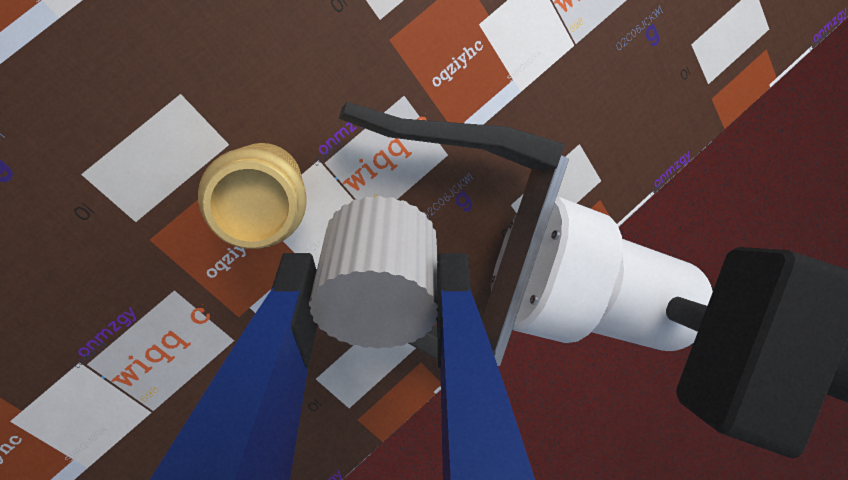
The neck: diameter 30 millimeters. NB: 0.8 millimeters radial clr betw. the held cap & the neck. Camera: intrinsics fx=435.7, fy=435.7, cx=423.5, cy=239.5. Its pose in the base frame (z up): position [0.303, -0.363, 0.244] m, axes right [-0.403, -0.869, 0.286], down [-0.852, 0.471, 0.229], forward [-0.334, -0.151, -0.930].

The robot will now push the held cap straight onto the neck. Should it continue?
Not yet. Swing the held cap's tail end 14° right and 30° up in the image, pivoting on its leading end. Shift the held cap 40.4 mm left and 9.7 mm up in the image. Then push it straight on.

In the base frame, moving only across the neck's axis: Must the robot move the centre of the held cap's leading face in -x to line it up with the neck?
no

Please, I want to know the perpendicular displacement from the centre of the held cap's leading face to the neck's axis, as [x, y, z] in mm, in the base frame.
[25.8, 32.6, 0.0]

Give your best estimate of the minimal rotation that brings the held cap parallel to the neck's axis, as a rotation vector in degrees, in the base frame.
[27, 22, 0]
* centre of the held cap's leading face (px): (381, 239)
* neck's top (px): (250, 205)
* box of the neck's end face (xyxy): [203, 162, 295, 247]
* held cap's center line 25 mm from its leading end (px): (375, 300)
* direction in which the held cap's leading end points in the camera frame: [0.00, -0.70, 0.72]

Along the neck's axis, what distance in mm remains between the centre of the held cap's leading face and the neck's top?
Unclear from nearly end-on: probably 13 to 30 mm. A side view would settle it.
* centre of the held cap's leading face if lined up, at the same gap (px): (245, 216)
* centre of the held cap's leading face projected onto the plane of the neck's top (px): (371, 226)
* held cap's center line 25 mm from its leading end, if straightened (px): (399, 260)
